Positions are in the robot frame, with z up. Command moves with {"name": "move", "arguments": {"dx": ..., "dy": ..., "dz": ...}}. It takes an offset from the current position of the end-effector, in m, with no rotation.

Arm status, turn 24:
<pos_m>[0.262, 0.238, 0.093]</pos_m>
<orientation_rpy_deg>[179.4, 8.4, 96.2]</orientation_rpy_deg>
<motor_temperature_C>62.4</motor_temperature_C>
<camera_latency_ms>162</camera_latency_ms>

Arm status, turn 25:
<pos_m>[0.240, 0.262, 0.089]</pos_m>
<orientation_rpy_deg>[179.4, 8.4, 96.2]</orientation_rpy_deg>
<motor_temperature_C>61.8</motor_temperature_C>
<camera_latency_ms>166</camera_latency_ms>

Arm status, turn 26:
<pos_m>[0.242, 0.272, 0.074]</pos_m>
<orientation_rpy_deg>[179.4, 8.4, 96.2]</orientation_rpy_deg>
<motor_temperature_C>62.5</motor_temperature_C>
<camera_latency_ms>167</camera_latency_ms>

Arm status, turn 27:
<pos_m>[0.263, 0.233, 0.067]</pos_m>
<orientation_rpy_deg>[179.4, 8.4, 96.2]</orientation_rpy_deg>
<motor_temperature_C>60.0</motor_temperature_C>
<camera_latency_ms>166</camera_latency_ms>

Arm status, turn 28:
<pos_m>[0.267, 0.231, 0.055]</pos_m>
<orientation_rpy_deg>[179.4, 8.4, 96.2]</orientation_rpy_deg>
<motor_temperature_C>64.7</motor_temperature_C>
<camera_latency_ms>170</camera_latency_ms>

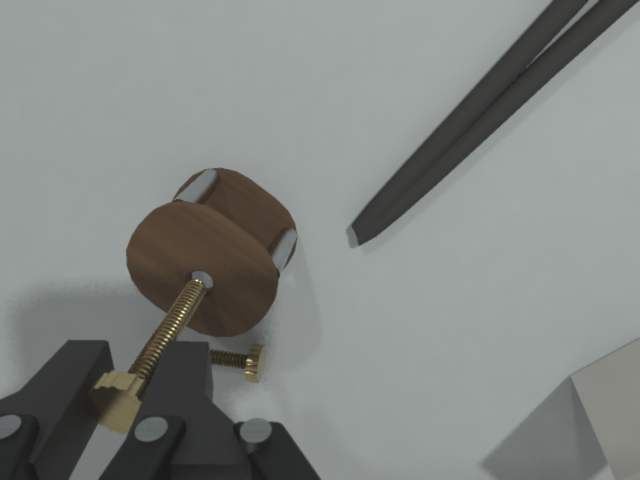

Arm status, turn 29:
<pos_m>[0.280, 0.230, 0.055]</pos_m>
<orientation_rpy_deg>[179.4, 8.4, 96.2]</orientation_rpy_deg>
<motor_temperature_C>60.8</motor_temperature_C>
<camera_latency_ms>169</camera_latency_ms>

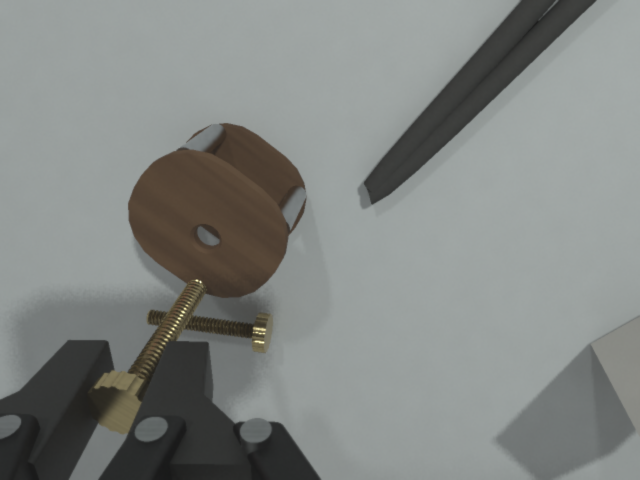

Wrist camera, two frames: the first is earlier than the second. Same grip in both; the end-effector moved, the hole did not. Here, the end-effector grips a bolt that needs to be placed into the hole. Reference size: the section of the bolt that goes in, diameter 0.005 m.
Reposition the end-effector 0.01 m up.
{"name": "move", "arguments": {"dx": 0.000, "dy": 0.000, "dz": 0.010}}

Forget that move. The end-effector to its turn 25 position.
{"name": "move", "arguments": {"dx": -0.040, "dy": 0.032, "dz": 0.034}}
